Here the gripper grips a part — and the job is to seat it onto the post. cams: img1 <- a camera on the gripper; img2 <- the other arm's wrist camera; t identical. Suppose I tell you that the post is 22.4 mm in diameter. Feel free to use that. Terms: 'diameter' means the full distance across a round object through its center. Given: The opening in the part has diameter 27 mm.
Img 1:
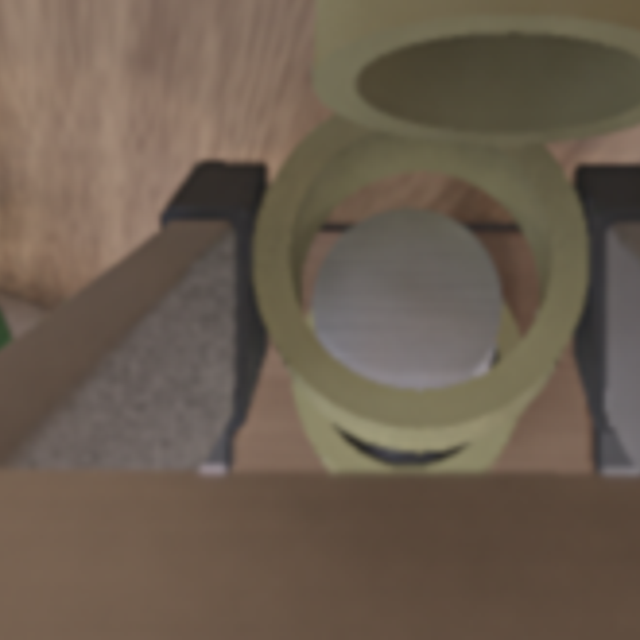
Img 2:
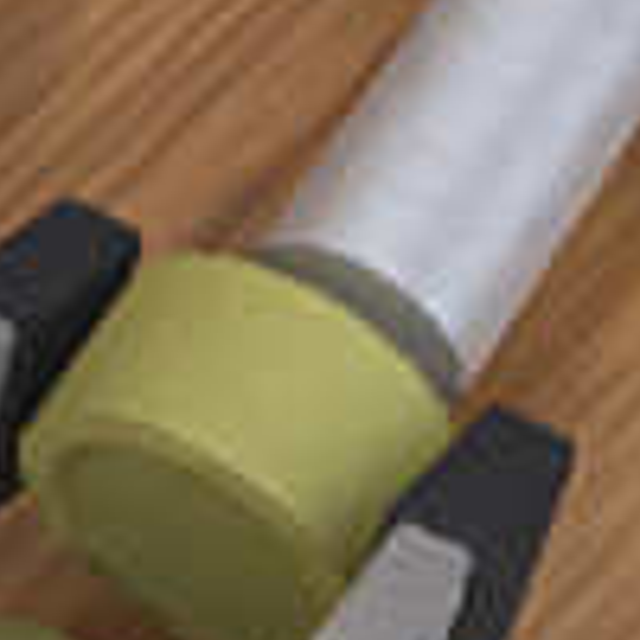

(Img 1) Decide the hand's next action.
It's lined up and straight, so slide it straight on.
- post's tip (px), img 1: (407, 302)
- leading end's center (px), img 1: (420, 288)
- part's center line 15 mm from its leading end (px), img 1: (420, 257)
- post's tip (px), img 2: (353, 331)
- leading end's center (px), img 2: (293, 389)
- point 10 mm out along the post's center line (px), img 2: (297, 414)
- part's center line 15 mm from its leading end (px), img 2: (207, 515)
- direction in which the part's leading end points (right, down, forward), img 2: [0.51, -0.77, 0.39]
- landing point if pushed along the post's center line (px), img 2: (338, 324)
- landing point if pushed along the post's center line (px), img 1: (420, 302)
